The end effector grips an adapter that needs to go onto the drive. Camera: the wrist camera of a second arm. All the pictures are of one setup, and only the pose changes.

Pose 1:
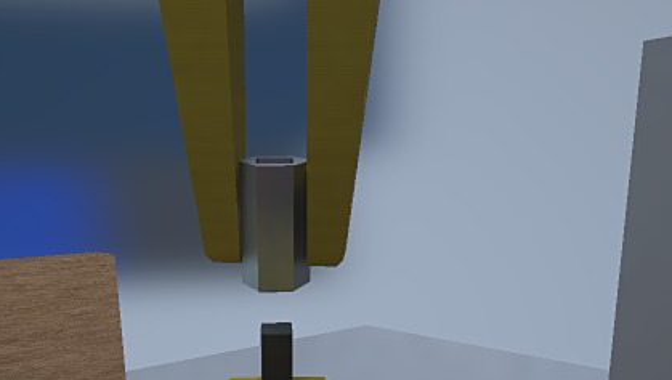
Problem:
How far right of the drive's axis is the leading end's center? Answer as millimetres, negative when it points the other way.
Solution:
0
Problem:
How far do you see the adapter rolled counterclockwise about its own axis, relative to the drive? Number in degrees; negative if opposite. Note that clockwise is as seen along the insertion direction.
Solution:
0
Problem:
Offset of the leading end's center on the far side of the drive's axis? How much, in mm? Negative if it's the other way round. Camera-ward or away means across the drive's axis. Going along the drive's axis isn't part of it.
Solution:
0
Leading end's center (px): (276, 283)
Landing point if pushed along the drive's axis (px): (276, 328)

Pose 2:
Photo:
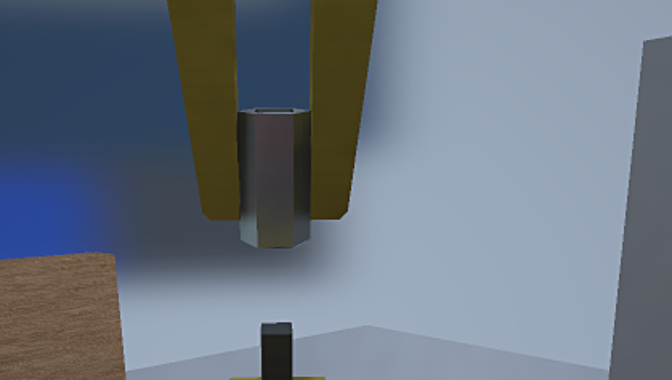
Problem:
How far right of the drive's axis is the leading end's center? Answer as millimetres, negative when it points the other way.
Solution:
0
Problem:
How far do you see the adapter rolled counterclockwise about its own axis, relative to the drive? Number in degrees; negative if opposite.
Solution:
0
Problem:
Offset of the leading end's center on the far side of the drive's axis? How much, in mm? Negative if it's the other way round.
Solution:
0
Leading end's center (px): (275, 240)
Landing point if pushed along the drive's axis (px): (276, 328)

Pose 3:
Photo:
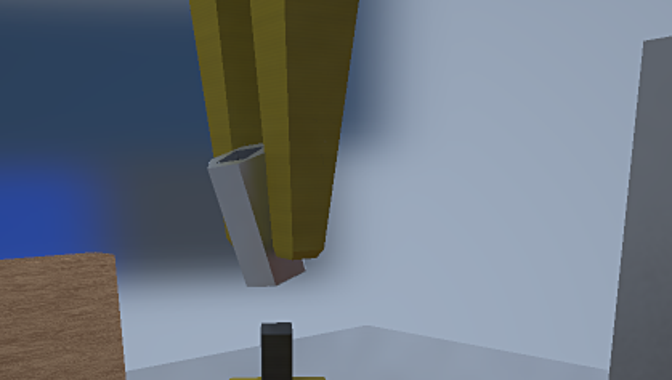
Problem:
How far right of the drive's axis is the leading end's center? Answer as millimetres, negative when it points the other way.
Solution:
0
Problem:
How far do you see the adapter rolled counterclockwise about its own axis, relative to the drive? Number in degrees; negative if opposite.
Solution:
-31
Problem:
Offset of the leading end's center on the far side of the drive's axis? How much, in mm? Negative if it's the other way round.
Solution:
-1
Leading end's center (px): (276, 273)
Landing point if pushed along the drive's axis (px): (277, 330)

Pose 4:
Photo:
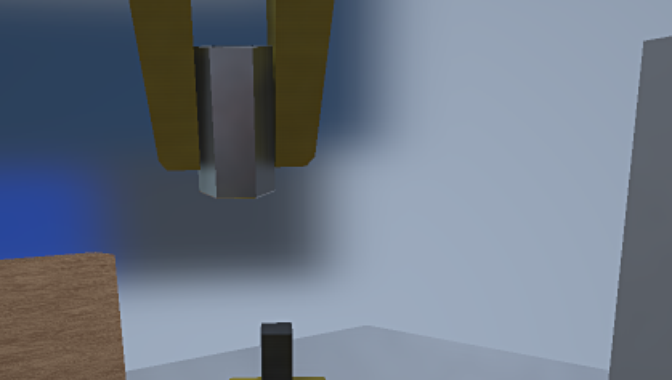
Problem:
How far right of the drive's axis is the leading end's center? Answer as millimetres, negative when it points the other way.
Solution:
-7
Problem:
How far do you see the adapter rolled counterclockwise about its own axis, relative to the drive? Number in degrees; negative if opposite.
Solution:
1
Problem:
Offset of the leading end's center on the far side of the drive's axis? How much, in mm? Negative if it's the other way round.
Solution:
-6
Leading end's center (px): (237, 192)
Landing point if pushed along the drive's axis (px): (242, 339)

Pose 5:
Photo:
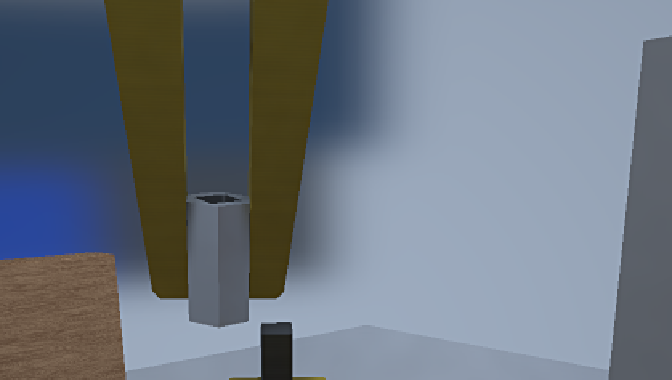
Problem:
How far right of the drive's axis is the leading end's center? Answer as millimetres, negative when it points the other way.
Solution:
-12
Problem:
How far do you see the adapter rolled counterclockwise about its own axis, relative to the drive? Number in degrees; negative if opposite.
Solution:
34
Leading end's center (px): (218, 316)
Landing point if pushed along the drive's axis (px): (219, 328)

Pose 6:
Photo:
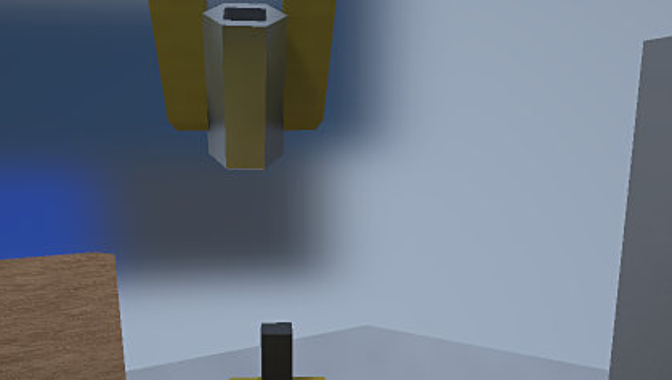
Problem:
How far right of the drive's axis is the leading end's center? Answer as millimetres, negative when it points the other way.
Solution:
-5
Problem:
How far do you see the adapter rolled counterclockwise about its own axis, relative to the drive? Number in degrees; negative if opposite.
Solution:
1
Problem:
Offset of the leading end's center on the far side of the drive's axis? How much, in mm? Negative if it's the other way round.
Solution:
-1
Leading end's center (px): (246, 155)
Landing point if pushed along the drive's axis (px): (251, 330)

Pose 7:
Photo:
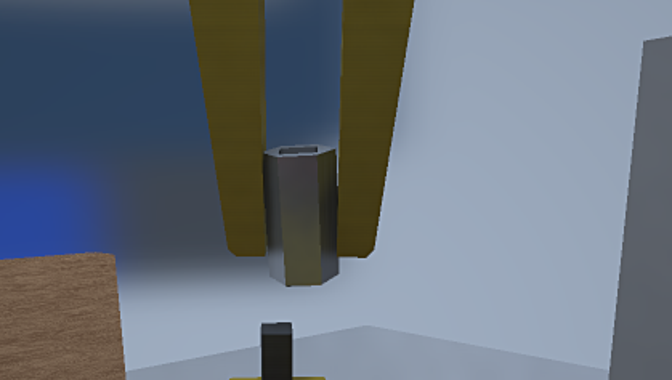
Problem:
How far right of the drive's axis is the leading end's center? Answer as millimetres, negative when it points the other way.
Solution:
6
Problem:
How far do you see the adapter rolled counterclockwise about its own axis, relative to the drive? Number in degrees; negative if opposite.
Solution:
-4
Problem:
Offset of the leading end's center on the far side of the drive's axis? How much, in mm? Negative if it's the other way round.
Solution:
-3
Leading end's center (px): (304, 276)
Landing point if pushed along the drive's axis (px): (304, 333)

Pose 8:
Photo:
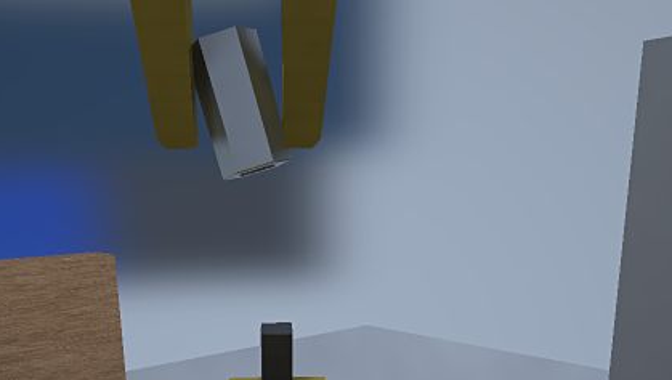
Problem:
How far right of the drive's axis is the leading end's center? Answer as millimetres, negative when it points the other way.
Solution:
-3
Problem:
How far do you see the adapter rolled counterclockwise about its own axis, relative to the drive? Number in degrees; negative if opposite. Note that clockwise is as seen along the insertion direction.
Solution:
0
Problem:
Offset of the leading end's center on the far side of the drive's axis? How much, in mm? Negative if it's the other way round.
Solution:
3
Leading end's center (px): (257, 170)
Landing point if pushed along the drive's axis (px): (261, 323)
